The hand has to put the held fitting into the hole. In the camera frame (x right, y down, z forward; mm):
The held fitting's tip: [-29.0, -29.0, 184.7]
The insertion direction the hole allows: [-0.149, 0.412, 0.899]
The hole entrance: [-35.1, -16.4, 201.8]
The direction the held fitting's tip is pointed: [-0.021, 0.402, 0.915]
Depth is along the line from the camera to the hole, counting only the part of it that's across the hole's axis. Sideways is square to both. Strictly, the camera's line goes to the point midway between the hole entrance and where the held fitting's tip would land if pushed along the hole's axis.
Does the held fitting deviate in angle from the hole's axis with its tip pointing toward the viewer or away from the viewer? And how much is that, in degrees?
0°
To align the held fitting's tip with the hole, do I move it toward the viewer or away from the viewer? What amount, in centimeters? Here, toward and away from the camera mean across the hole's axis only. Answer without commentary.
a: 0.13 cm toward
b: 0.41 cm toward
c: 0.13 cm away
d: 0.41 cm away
b
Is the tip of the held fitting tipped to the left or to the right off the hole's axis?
right
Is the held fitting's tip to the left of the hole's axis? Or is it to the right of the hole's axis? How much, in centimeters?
right, 0.32 cm
